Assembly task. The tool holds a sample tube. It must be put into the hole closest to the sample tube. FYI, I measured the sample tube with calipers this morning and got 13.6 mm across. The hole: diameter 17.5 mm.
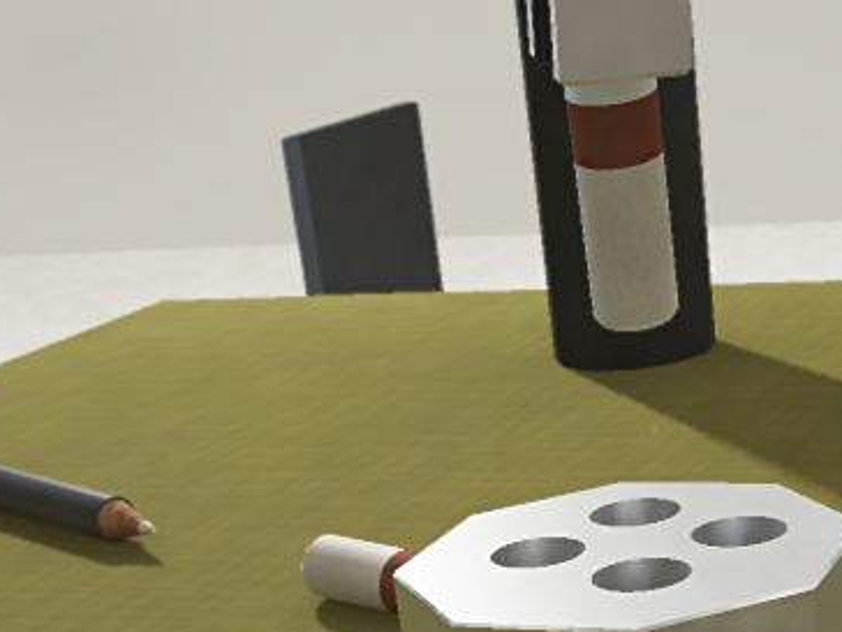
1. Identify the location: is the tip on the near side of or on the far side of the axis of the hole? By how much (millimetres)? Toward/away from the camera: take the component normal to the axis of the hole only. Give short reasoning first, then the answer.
Tip at x=636, y=315, hole at x=641, y=574
Gap along the axis ≈ 44.3 mm
Pushed straight in, it lands at x=661, y=578
Its miss has a component of 5.7 px to the near side
Scale that way ≈ 1.92 px/mm
Offset = 5.7 / 1.92 = 3.0 mm
Final answer: 3.0 mm to the near side

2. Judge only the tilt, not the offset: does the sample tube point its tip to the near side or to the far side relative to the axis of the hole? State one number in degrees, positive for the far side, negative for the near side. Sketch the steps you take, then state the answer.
If it were straight, the sample tube would be seen about 79° from end-on
It's seen about 68° from end-on
Its upper end leans 79 - 68 = 11° to the near side, so its tip points to the far side
Final answer: +11

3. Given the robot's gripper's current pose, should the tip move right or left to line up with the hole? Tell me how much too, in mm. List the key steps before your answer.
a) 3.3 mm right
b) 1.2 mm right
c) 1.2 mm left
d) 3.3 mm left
Tip at x=636, y=315, hole at x=641, y=574
Gap along the axis ≈ 44.3 mm
Pushed straight in, it lands at x=661, y=578
Its miss has a component of 19.7 px right
Scale that way ≈ 5.9 px/mm
Offset = 19.7 / 5.9 = 3.3 mm
Final answer: d

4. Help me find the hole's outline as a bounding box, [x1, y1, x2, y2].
[591, 557, 692, 592]

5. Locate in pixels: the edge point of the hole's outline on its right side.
x=692, y=569

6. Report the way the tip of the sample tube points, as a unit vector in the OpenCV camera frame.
[0.13, 0.81, 0.58]

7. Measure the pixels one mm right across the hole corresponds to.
5.9

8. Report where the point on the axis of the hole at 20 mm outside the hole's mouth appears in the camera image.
x=630, y=460

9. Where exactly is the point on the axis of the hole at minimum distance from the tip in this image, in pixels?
x=615, y=314
